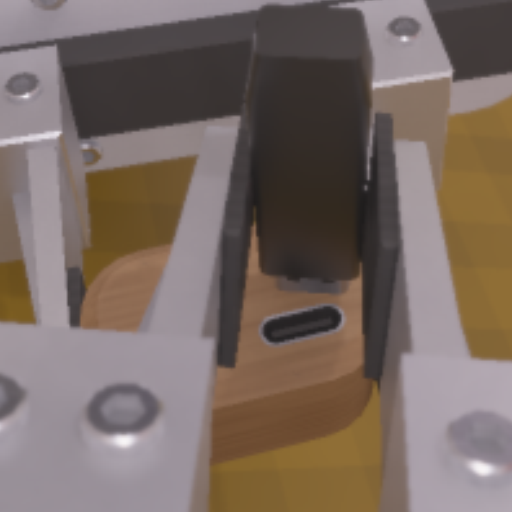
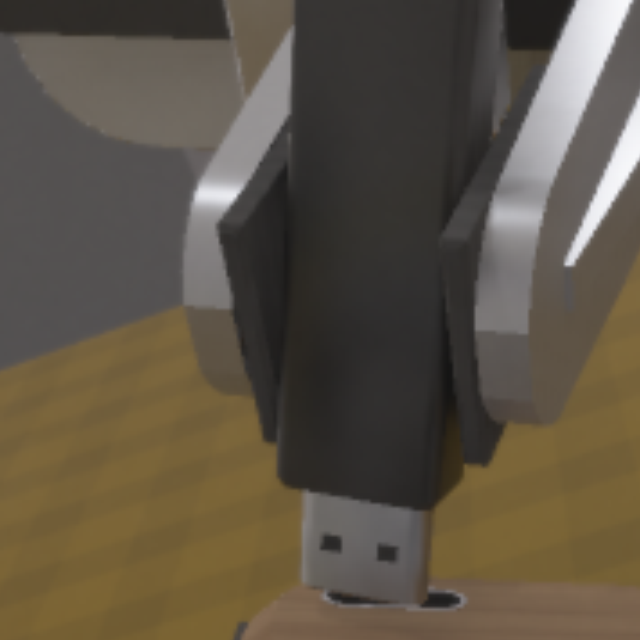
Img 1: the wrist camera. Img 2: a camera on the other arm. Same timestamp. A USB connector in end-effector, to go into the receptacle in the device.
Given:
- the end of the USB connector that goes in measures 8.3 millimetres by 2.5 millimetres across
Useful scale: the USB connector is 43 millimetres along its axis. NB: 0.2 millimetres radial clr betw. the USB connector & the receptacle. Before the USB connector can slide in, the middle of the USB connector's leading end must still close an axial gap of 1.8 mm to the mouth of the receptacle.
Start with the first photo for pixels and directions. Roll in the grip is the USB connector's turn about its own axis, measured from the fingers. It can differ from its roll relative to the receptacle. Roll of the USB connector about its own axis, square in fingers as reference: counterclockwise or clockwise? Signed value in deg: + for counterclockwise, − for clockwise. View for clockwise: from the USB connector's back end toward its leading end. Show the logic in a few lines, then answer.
Across its leading end, its midline runs from (273, 281) to (349, 285)
Square in the fingers, that would run from (273, 281) to (349, 285)
So it's rolled about 0°
Answer: 0

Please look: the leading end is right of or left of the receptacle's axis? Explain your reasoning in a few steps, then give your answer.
Leading end at (311, 283), receptacle at (302, 324)
Gap along the axis ≈ 1.8 mm
Pushed straight in, it lands at (311, 291)
Its miss has a component of 7.5 px right
Scale that way ≈ 9.26 px/mm
Offset = 7.5 / 9.26 = 0.8 mm
Answer: Right

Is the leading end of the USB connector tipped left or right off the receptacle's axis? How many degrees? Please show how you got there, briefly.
Leading end at (311, 283)
30 mm back along its center line: (310, 124)
If it were straight, that would be at (318, 123)
The difference has a component of 8.5 px left
At about 11.52 px/mm, that's 8.5 / 11.52 = 0.7 mm
Its back end leans asin(0.7 / 30) = 1° that way, so its leading end points right
Answer: Right, 1°

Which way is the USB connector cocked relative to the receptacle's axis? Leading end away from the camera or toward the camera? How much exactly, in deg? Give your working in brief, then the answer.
Leading end at (311, 283)
30 mm back along its center line: (310, 124)
If it were straight, that would be at (318, 123)
The difference has a component of 1.9 px toward the camera
At about 9.35 px/mm, that's 1.9 / 9.35 = 0.2 mm
Its back end leans asin(0.2 / 30) = 0° that way
Answer: 0°

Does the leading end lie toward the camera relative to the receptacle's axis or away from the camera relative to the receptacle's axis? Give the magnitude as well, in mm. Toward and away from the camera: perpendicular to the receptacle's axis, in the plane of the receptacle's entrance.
Away, 4.0 mm

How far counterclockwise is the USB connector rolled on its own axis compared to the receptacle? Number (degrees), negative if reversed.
-19

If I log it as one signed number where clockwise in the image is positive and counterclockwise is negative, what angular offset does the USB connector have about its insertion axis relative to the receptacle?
19°
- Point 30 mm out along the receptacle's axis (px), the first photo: (307, 172)
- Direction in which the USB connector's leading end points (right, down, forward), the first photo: [0.02, 0.60, 0.80]
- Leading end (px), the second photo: (363, 592)
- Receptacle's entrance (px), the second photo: (394, 598)
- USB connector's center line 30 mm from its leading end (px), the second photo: (393, 88)
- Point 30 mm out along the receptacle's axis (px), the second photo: (414, 117)
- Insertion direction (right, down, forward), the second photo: [-0.05, 0.92, 0.38]
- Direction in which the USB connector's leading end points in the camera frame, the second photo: [-0.07, 0.92, 0.38]
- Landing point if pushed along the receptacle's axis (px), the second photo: (362, 618)

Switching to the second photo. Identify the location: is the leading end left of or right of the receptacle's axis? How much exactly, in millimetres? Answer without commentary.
Left, 2.0 mm

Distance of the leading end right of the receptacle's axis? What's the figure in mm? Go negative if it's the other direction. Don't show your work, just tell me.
-2.0

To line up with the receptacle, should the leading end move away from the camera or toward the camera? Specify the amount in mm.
Away, 3.6 mm

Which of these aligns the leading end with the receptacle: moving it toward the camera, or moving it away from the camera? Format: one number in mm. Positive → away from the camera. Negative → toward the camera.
+3.6
